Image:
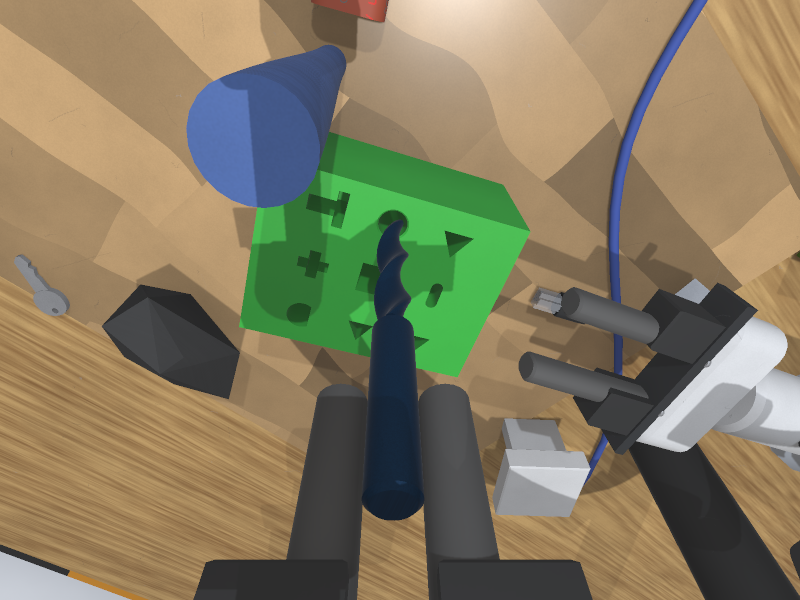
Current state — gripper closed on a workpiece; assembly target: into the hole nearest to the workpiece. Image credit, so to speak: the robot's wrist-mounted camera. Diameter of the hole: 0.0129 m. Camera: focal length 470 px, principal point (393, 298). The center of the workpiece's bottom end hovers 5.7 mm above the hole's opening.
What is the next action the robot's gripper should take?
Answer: It's lined up and straight, so slide it straight in.
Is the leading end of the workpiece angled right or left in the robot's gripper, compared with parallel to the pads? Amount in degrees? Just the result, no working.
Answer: 0.1° left
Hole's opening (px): (392, 224)
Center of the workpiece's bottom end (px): (392, 230)
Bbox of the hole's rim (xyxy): [378, 211, 407, 238]
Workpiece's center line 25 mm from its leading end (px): (392, 257)
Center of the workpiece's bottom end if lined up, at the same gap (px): (392, 230)
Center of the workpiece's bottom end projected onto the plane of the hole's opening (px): (392, 225)
